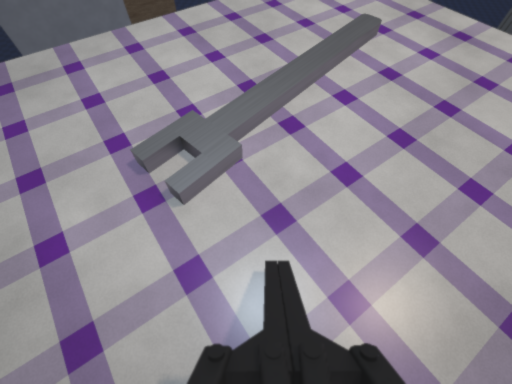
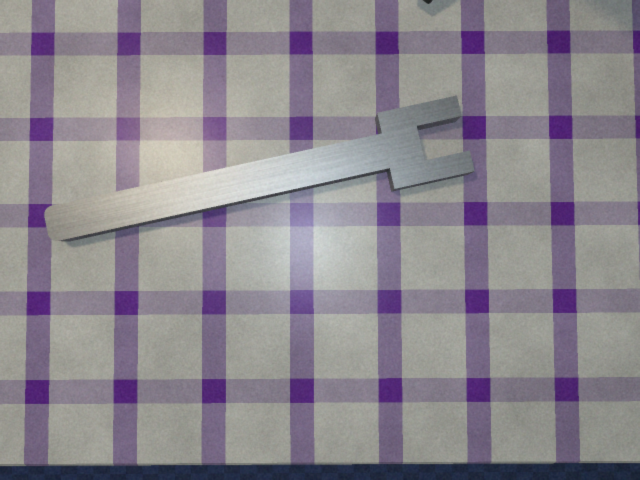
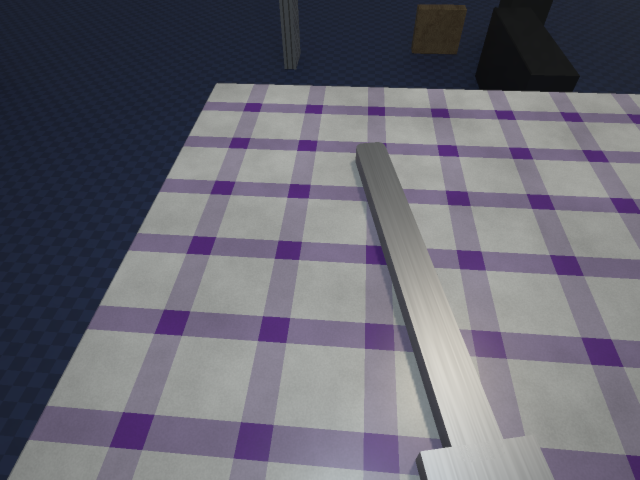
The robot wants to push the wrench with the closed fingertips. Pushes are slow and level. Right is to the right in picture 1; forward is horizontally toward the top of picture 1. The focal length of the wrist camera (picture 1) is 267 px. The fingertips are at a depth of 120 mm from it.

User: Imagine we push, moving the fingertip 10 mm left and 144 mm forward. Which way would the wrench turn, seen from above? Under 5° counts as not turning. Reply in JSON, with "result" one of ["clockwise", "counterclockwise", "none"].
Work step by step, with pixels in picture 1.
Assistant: The push goes from (276, 269) to (255, 77).
In picture 1, it goes mostly up.
The center of mass is at (281, 87).
The push's line passes left of the center of mass.
Pushing up, left of the center of mass, turns it clockwise.
Answer: {"result": "clockwise"}

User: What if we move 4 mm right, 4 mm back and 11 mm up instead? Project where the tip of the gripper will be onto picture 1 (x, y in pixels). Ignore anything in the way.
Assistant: (290, 271)

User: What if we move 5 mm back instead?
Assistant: (277, 281)

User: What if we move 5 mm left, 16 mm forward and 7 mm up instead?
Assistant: (264, 230)

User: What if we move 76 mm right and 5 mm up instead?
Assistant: (452, 266)
